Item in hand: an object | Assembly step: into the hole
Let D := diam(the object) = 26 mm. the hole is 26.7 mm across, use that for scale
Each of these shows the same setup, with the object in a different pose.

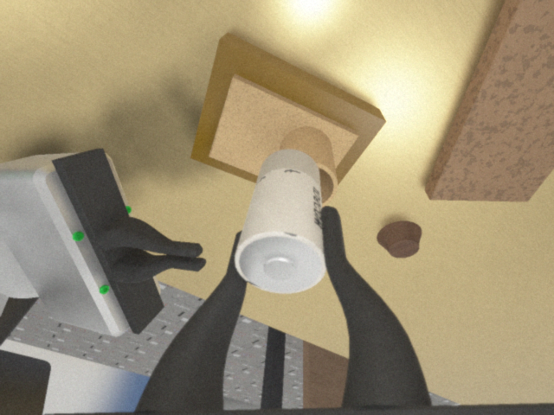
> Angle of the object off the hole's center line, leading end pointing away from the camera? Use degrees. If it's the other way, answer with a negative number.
5

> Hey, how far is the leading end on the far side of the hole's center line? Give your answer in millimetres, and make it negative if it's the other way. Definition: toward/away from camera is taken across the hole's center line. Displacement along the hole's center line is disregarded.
-13.1

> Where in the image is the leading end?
(289, 176)

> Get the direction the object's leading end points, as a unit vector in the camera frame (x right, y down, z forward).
[0.08, -0.59, 0.81]

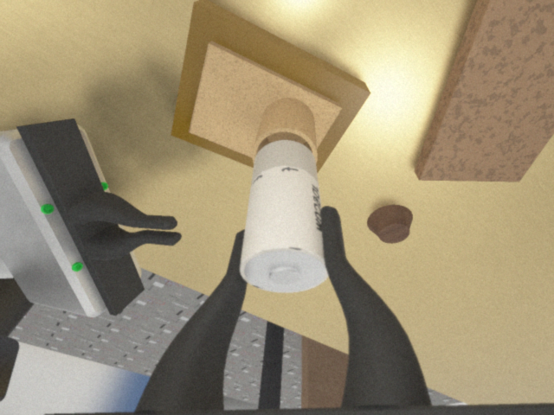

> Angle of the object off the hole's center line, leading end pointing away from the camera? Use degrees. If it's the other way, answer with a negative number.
-4

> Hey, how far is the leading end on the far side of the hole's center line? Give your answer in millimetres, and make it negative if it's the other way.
-4.3

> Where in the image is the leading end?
(284, 166)

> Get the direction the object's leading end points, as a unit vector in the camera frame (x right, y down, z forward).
[0.02, -0.72, 0.70]

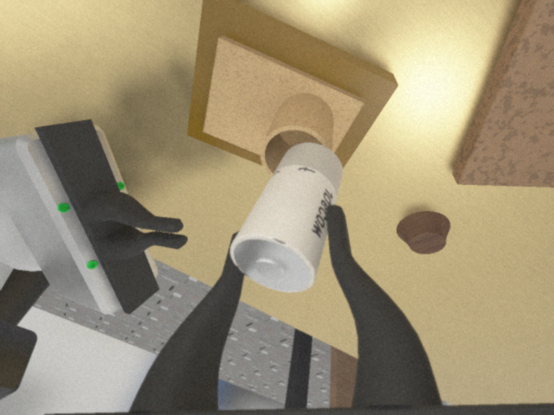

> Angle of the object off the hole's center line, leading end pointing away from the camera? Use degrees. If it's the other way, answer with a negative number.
-2

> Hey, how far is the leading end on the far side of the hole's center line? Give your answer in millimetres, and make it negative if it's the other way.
1.4

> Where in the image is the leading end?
(311, 170)

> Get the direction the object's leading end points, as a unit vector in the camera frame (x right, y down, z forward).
[0.32, -0.64, 0.70]

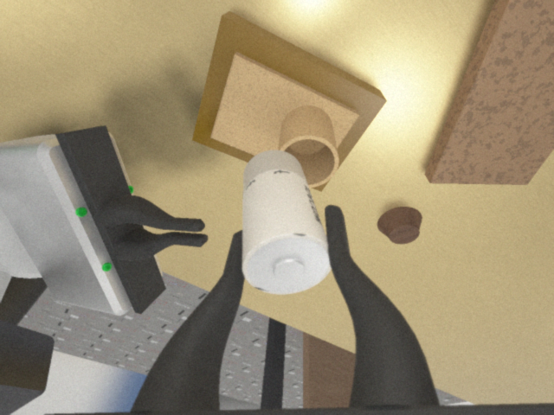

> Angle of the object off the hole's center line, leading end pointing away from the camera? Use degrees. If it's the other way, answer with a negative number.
5

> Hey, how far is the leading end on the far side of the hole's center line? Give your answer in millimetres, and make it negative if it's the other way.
-3.9

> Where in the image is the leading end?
(273, 176)

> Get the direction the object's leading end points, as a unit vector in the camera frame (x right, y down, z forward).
[-0.11, -0.59, 0.80]

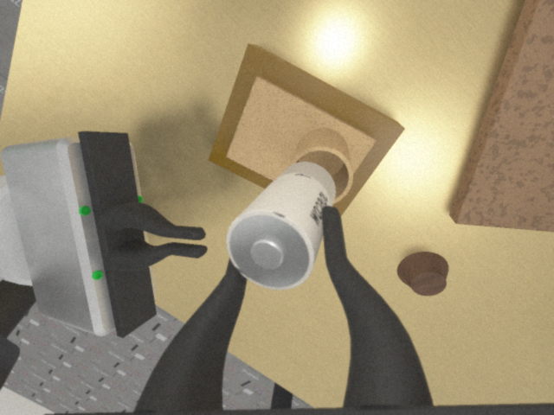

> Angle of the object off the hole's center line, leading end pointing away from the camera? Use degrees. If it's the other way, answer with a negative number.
4

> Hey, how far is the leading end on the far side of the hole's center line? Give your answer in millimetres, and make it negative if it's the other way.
2.1

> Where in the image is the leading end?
(306, 190)

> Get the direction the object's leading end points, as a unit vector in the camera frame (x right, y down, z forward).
[0.30, -0.38, 0.87]

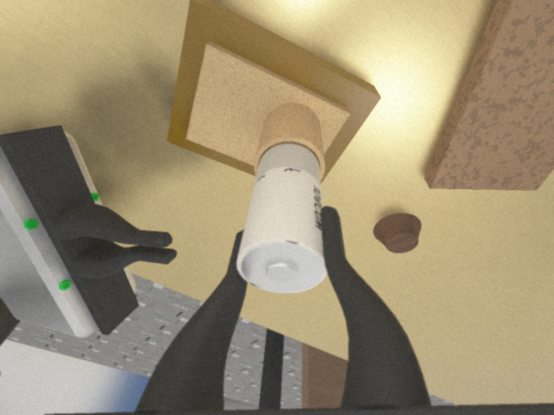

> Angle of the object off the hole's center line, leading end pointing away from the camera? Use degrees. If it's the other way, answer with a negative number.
0

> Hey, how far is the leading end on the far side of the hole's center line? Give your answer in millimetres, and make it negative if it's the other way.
0.0

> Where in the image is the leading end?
(289, 170)

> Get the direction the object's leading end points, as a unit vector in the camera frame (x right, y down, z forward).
[0.07, -0.66, 0.75]

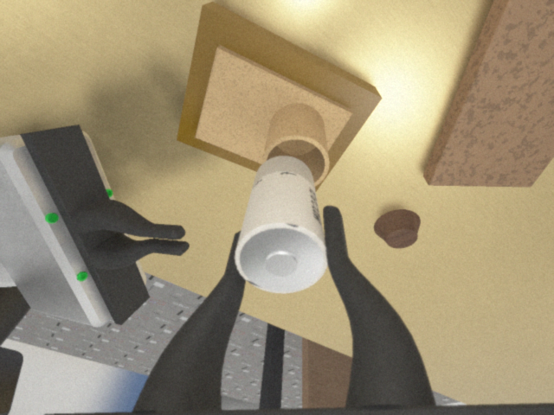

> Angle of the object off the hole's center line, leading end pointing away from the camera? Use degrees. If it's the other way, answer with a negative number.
12

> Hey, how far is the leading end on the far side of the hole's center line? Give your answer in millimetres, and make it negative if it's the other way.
3.8

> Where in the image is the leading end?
(283, 183)

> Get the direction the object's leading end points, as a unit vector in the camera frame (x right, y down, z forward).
[0.03, -0.50, 0.87]

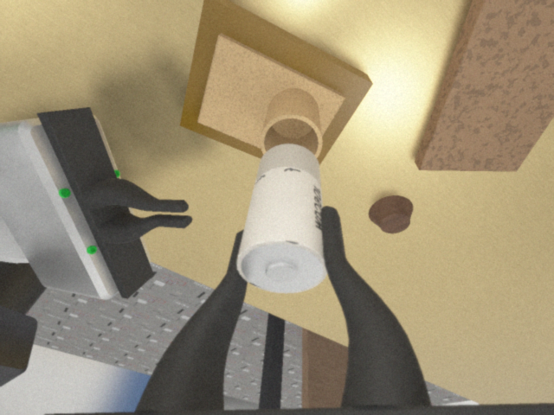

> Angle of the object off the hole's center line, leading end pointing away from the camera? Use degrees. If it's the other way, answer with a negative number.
0

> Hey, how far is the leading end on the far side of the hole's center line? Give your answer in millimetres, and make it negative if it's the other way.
-0.1

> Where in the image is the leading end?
(289, 170)

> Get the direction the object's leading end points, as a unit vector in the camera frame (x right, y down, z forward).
[0.07, -0.66, 0.75]
